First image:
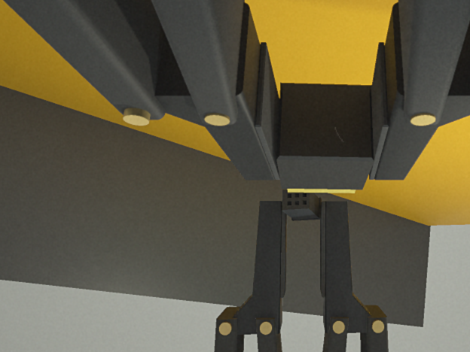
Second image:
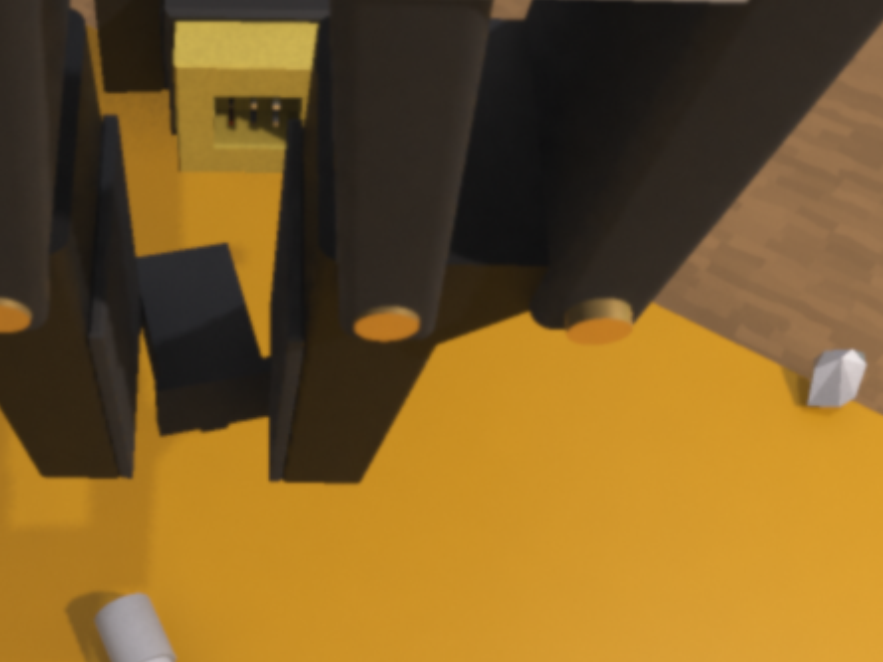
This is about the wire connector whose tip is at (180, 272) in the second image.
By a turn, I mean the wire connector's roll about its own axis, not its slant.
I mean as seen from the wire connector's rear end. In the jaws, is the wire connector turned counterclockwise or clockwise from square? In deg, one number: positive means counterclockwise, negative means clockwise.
0
